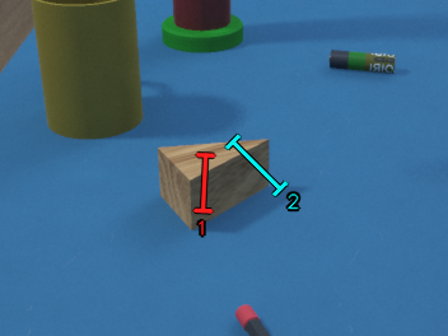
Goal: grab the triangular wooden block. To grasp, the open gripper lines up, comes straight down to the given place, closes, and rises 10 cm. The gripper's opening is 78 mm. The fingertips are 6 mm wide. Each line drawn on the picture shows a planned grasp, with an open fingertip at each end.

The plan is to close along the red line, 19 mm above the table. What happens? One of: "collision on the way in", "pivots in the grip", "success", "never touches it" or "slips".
success
